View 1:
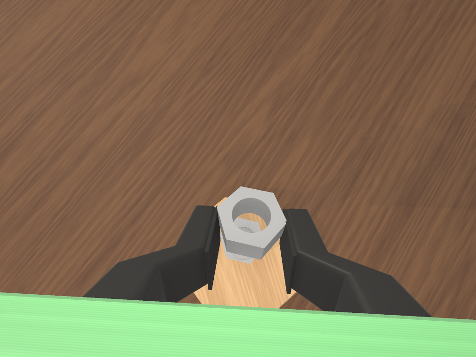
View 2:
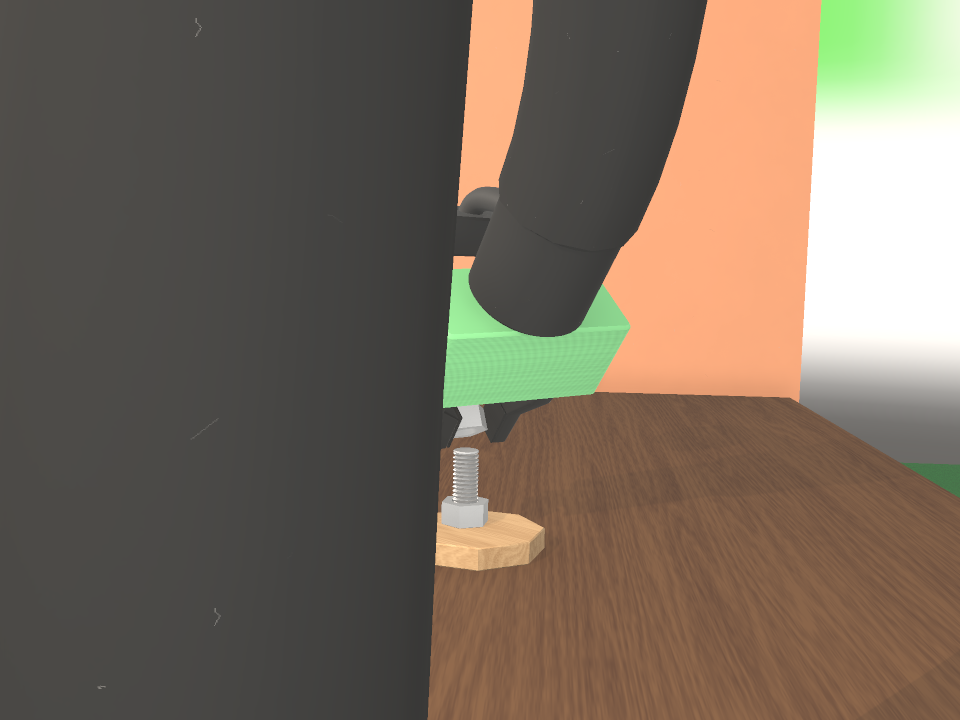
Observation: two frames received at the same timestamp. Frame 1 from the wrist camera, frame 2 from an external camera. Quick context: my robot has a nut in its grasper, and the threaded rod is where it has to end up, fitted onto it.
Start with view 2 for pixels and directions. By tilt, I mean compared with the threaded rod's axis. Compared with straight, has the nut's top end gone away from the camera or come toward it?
Away
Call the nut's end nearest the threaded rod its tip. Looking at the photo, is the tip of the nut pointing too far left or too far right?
It's pointing too far right.
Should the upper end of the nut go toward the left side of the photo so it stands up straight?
No
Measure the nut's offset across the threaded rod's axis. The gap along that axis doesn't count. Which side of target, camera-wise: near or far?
Far.
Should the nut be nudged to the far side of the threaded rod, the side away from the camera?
No
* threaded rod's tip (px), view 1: [242, 243]
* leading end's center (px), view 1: [249, 228]
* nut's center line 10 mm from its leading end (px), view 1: [250, 218]
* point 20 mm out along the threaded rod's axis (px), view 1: [242, 247]
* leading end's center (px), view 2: [464, 432]
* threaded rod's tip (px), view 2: [466, 449]
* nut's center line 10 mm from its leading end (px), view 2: [462, 416]
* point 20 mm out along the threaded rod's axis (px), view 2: [466, 417]
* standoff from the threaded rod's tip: 9 mm
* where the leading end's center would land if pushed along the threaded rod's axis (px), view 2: [464, 447]
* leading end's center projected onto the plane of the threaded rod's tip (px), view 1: [249, 228]
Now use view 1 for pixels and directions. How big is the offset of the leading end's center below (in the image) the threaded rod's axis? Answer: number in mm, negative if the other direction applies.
-7
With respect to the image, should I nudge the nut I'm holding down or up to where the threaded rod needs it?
down
